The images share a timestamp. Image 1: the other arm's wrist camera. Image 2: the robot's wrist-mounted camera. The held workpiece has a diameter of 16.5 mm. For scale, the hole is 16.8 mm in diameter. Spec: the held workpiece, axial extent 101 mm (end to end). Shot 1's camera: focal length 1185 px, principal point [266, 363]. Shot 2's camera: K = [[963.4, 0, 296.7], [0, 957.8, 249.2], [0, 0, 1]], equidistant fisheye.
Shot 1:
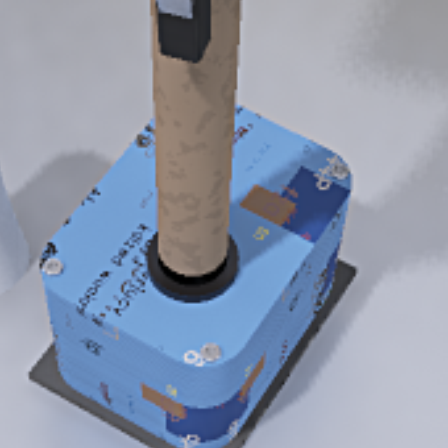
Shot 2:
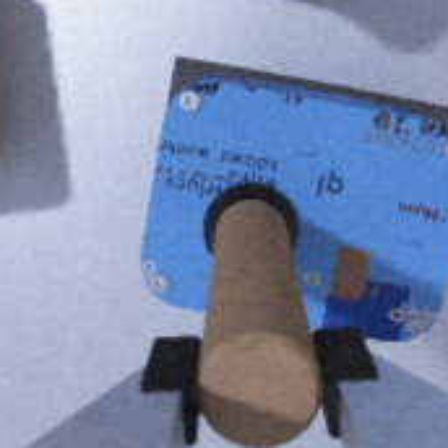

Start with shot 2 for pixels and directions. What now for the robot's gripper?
It's lined up and straight, so slide it straight in.
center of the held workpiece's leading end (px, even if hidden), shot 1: [192, 248]
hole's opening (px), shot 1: [192, 256]
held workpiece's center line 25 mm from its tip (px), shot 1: [193, 183]
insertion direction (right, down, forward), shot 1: [-0.06, 0.49, 0.87]
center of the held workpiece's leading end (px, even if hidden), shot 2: [251, 233]
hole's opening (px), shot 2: [251, 231]
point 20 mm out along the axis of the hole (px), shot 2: [252, 250]
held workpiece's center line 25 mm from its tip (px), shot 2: [252, 259]
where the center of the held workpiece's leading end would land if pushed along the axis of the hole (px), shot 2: [251, 231]
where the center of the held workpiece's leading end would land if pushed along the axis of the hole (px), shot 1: [192, 256]
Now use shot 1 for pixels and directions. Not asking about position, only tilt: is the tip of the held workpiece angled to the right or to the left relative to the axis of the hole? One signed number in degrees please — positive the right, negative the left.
0
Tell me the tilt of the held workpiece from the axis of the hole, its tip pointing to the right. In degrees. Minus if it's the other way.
0
